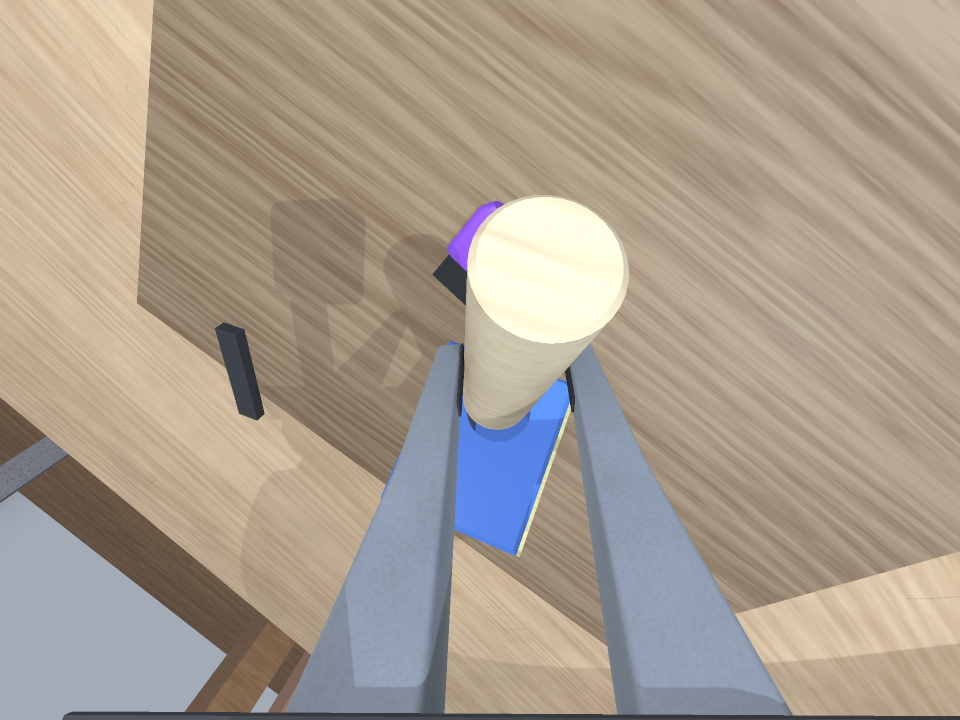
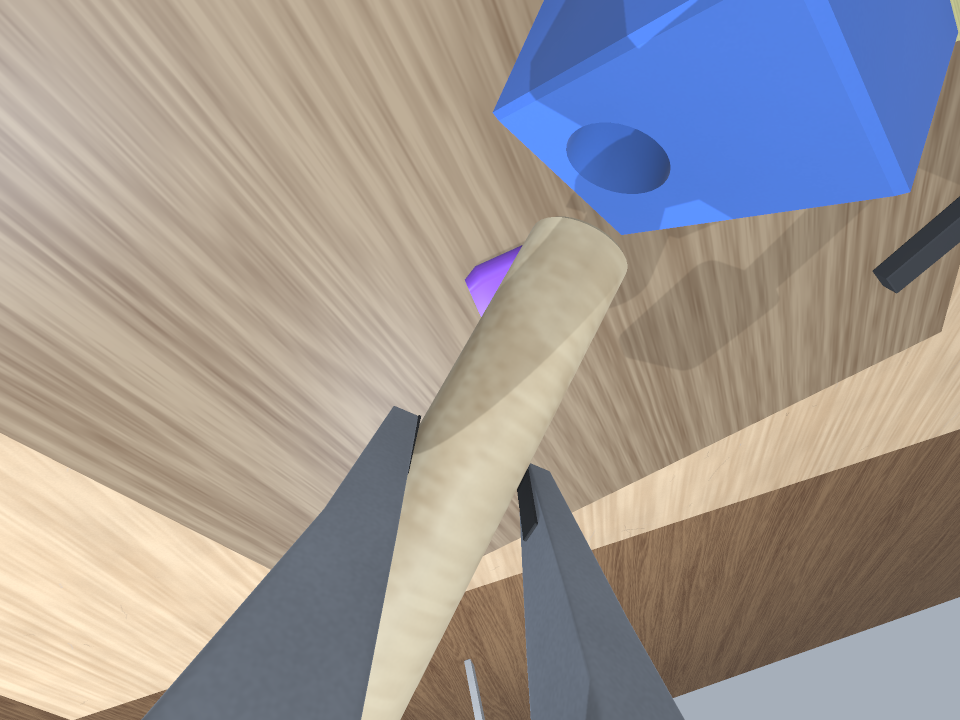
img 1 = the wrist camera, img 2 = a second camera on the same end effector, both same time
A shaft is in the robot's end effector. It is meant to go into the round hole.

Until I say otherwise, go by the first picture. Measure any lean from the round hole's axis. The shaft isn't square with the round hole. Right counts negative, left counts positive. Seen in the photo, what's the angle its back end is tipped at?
-7.0°

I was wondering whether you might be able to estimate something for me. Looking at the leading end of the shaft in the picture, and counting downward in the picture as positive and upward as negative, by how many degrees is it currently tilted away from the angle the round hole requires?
-3.6°

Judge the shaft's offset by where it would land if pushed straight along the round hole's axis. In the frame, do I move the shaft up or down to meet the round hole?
up
